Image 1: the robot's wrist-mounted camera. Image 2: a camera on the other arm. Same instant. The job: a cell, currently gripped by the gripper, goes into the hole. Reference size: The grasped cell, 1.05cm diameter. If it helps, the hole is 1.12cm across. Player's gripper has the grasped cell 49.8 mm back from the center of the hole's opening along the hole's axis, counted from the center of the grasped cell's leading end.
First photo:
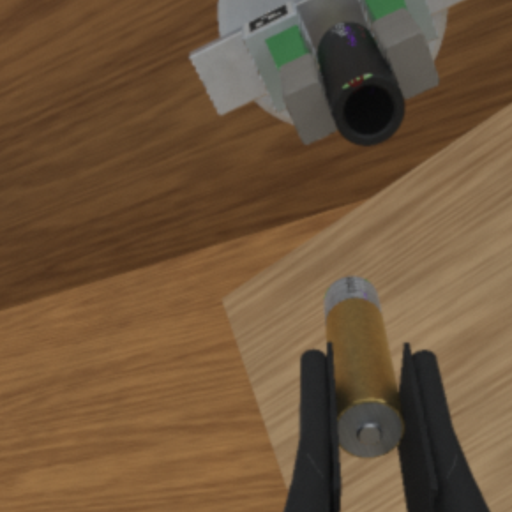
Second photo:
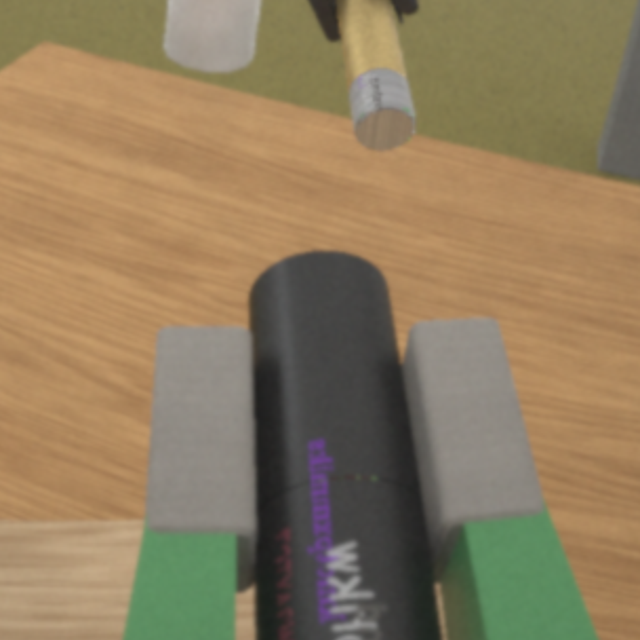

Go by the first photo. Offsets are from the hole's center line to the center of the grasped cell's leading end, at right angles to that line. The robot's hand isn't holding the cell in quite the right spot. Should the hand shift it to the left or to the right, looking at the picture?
It should shift it to the right.
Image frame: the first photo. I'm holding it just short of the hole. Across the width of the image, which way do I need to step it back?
To the right.
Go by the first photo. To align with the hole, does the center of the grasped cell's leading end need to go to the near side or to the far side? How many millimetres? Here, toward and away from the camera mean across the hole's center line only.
Near side, 16.1 mm
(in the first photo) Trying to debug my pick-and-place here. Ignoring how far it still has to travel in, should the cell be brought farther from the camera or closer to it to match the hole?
Closer
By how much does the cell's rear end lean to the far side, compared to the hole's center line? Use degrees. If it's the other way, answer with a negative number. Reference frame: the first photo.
-7
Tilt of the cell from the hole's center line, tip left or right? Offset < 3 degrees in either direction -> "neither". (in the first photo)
neither
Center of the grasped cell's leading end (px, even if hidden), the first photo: (351, 300)
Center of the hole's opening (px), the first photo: (369, 111)
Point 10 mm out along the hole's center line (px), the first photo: (375, 126)
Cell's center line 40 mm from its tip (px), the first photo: (367, 415)
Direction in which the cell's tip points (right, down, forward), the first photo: [0.01, -0.50, 0.87]
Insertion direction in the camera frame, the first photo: [-0.04, -0.59, 0.81]
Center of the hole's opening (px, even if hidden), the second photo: (318, 296)
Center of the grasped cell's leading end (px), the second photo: (385, 130)
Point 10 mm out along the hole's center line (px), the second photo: (312, 237)
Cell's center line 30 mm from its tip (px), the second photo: (366, 19)
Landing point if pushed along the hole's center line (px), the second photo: (435, 366)
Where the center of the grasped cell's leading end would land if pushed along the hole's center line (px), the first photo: (328, 193)
